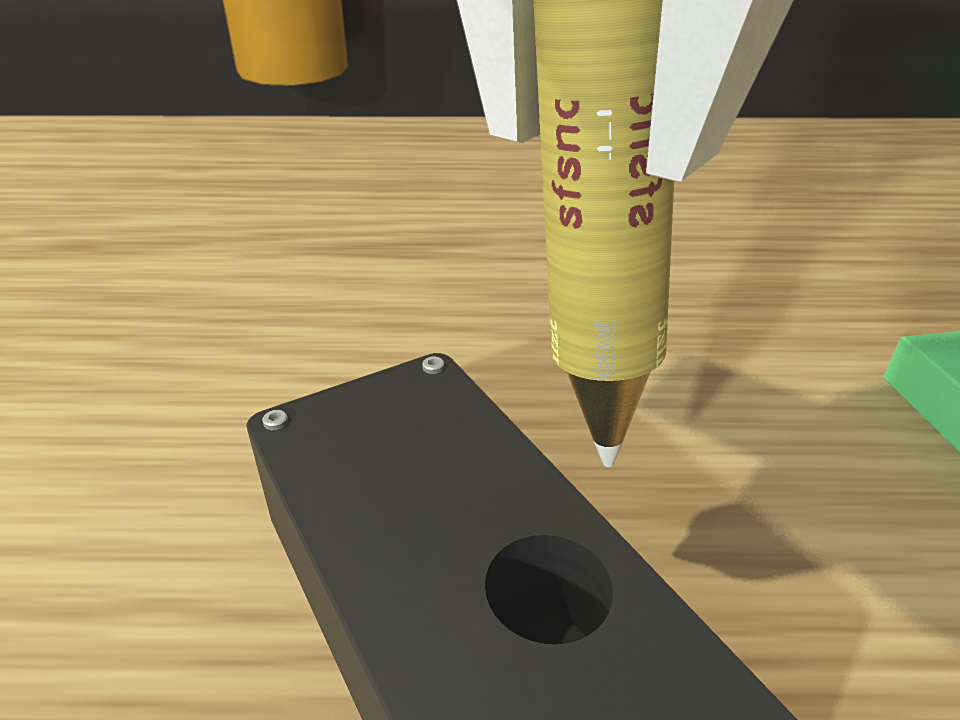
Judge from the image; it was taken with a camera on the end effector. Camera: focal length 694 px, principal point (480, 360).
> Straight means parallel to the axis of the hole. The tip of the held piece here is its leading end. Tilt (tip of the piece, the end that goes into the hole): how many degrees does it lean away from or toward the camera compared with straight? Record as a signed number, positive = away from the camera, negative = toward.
-4°

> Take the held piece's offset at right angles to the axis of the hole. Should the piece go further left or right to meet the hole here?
left

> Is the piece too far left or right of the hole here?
right

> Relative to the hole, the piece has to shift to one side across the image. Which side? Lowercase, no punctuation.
left

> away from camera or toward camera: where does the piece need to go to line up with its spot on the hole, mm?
toward camera, 28.7 mm

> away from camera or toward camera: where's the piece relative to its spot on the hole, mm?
away from camera, 28.7 mm

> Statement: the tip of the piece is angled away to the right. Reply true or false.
true

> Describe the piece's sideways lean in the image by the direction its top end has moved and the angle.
Left, 7°
